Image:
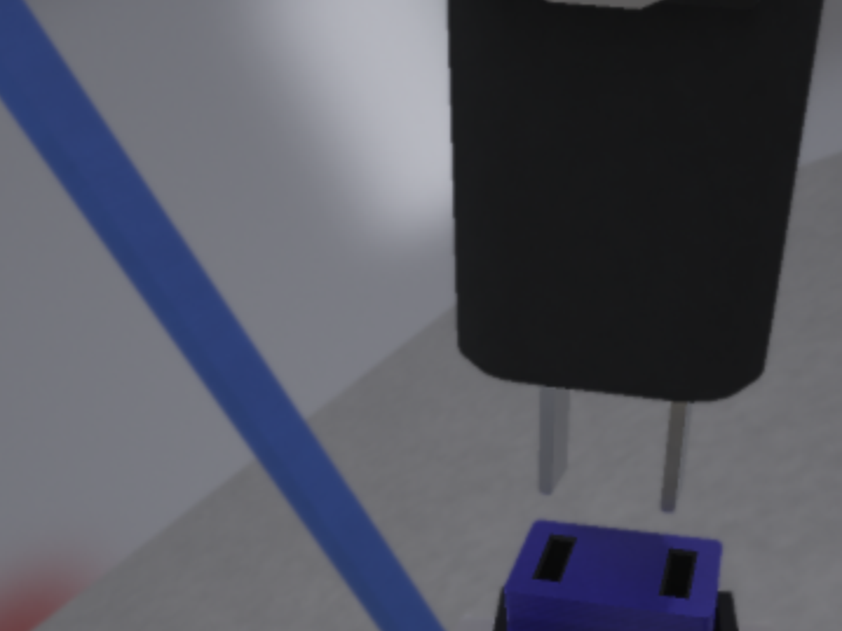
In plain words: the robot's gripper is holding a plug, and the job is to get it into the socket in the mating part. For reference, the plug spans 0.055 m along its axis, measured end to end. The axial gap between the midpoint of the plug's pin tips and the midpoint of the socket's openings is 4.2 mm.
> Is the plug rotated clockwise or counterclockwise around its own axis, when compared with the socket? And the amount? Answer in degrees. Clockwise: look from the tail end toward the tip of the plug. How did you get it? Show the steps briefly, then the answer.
Across its tip, its midline runs from (546, 482) to (678, 501)
Matched to the socket, that would run from (545, 482) to (678, 500)
So it's rolled about 1° clockwise
=> Clockwise, 1 deg
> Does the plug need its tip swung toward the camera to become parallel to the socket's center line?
No
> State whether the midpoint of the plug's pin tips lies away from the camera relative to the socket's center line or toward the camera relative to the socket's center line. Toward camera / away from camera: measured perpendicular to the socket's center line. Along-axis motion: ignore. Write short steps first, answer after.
Tip at (611, 491), socket at (616, 564)
Gap along the axis ≈ 4.2 mm
Pushed straight in, it lands at (610, 524)
Its miss has a component of 40.3 px away from the camera
Scale that way ≈ 5.71 px/mm
Offset = 40.3 / 5.71 = 7.1 mm
=> Away
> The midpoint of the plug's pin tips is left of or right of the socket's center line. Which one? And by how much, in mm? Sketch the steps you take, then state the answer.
Tip at (611, 491), socket at (616, 564)
Gap along the axis ≈ 4.2 mm
Pushed straight in, it lands at (610, 524)
Its miss has a component of 5.7 px left
Scale that way ≈ 9.58 px/mm
Offset = 5.7 / 9.58 = 0.6 mm
=> Left, 0.6 mm
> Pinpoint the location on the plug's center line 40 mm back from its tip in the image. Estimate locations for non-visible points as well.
(641, 51)
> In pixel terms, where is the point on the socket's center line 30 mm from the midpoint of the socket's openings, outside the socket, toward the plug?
(620, 270)
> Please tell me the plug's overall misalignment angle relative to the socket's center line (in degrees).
7 deg
